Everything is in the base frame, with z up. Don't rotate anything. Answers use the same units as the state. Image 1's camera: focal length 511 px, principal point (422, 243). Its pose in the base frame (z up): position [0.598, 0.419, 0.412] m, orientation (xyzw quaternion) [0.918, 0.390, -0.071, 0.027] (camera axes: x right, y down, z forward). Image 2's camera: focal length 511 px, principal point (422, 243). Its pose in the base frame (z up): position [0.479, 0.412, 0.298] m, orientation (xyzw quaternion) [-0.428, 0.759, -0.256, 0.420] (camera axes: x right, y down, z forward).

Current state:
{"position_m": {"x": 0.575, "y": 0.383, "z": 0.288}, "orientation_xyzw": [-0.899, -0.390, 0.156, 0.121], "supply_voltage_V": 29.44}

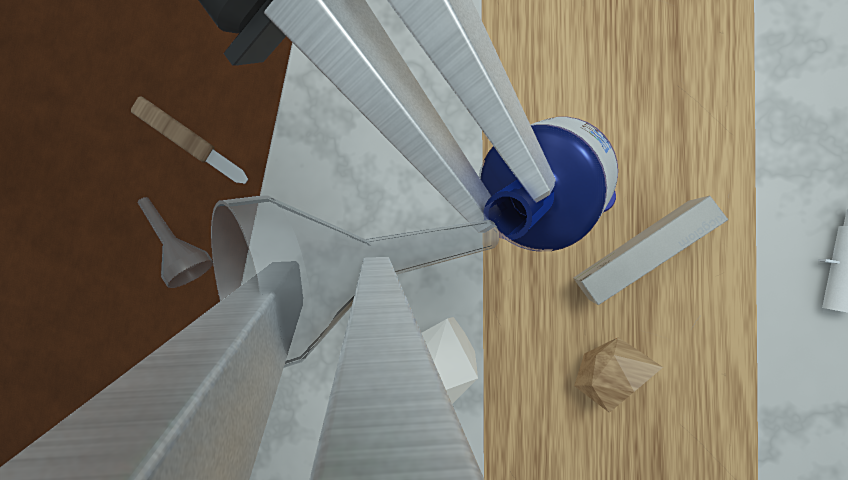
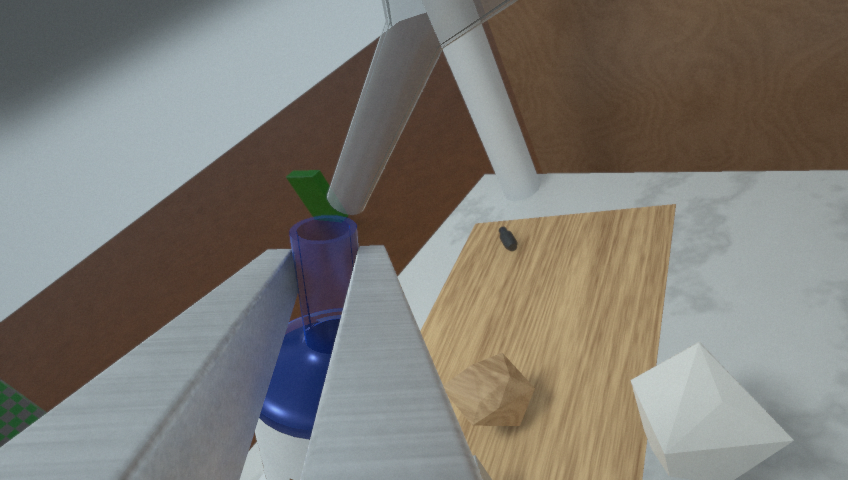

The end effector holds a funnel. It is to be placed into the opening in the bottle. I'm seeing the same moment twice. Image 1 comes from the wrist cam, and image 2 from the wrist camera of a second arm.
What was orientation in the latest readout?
[-0.899, -0.390, 0.156, 0.121]

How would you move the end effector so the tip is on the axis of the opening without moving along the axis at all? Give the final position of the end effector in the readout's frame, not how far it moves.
{"x": 0.575, "y": 0.389, "z": 0.291}
